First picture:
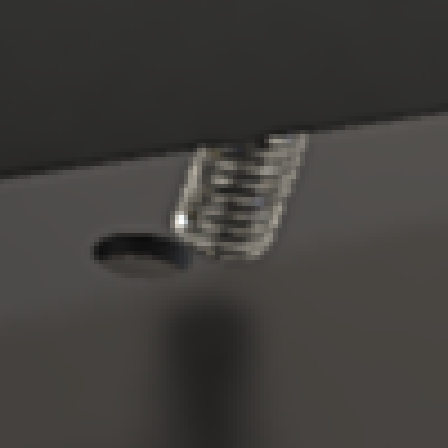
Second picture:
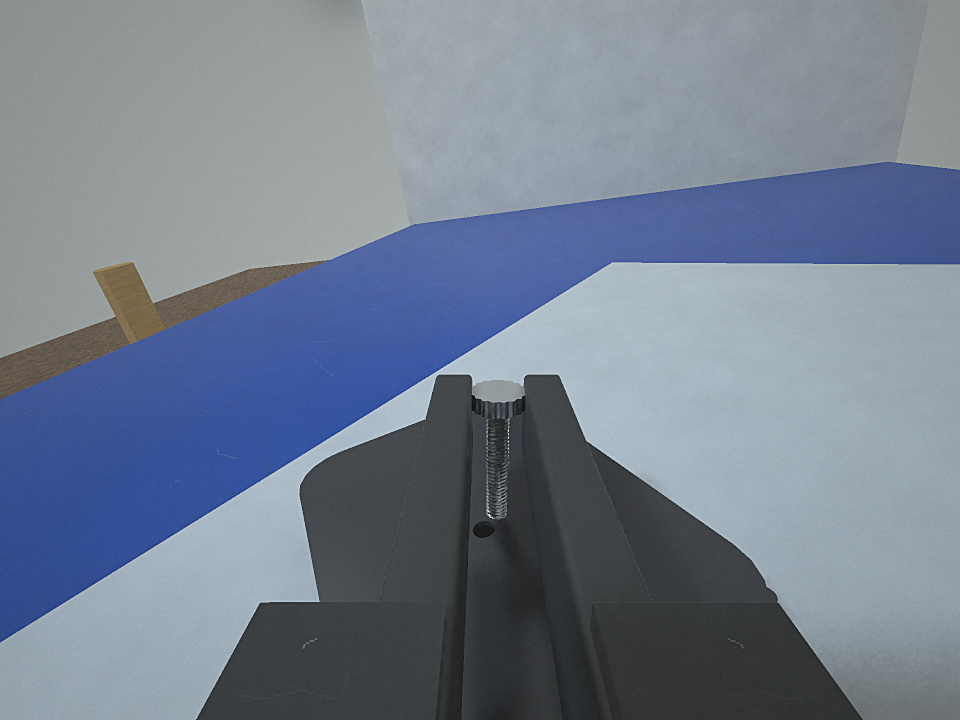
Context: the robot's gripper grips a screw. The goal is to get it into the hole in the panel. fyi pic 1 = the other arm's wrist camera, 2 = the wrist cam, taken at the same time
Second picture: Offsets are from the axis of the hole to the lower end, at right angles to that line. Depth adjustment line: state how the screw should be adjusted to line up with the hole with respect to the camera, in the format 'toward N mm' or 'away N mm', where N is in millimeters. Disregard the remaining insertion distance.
toward 2.0 mm
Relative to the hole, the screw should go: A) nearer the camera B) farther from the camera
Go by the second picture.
A
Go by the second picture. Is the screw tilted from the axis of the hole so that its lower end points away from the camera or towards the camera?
towards
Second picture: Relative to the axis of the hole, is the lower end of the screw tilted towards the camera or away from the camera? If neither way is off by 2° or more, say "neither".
towards
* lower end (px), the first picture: (220, 236)
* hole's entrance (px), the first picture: (142, 255)
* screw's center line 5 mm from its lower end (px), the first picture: (243, 168)
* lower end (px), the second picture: (496, 513)
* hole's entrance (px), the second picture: (483, 529)
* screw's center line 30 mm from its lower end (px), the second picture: (498, 418)
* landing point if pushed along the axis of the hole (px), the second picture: (498, 520)
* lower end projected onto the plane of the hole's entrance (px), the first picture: (213, 276)
